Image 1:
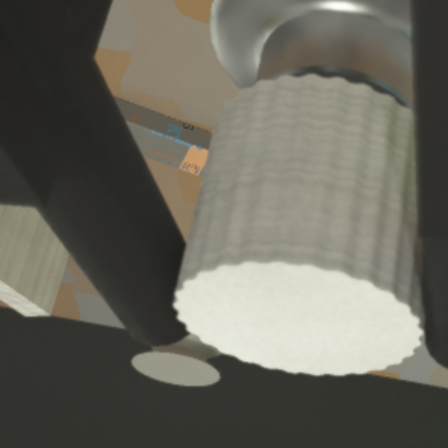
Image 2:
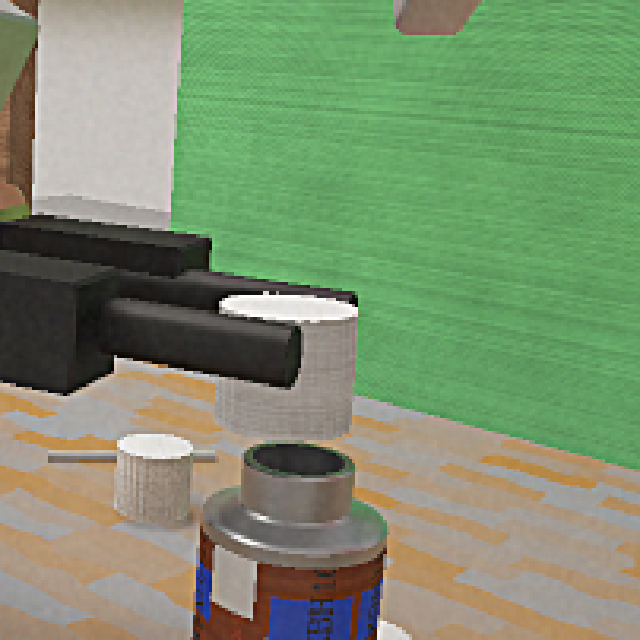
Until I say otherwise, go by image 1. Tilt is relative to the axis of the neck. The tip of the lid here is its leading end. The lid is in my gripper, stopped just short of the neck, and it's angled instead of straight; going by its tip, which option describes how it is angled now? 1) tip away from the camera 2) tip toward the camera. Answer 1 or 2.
1
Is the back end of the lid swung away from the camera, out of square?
No
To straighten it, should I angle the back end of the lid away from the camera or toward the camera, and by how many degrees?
Away from the camera, 1.6 degrees
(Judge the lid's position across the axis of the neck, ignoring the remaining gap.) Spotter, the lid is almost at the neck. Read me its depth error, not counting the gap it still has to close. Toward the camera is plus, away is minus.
+4.6 mm
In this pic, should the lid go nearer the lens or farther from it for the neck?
Farther
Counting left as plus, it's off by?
0.8 mm
